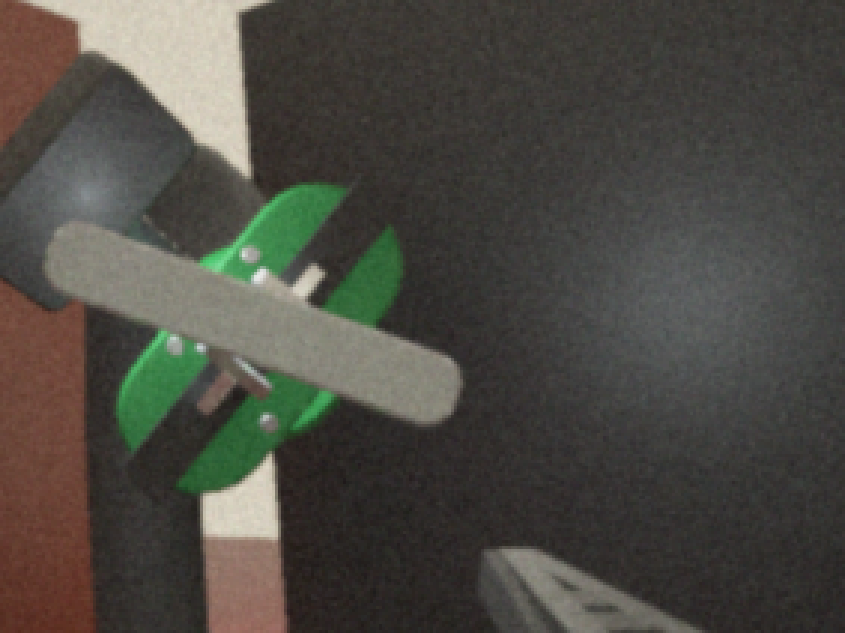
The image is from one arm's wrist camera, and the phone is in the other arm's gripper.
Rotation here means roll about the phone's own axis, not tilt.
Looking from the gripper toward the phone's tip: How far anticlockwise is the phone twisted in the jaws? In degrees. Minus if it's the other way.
-19

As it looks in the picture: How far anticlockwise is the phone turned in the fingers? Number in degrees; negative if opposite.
19

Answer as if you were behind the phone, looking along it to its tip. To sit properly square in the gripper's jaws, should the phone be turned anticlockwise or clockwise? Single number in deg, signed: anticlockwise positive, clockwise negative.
19

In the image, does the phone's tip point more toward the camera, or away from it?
toward
